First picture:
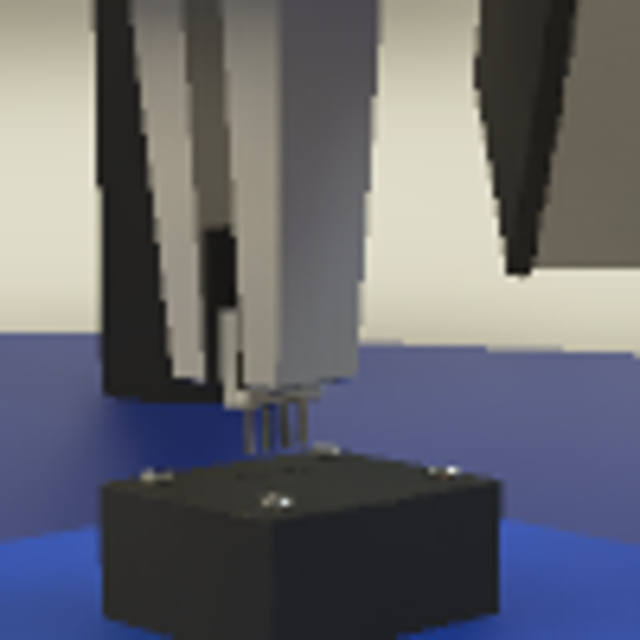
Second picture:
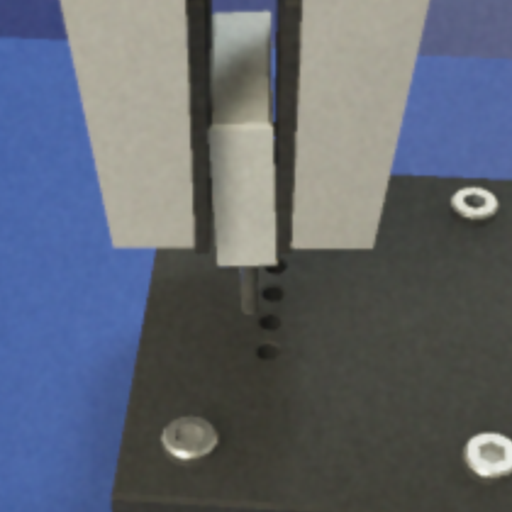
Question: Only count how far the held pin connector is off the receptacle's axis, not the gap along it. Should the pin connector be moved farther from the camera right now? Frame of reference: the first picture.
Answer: No
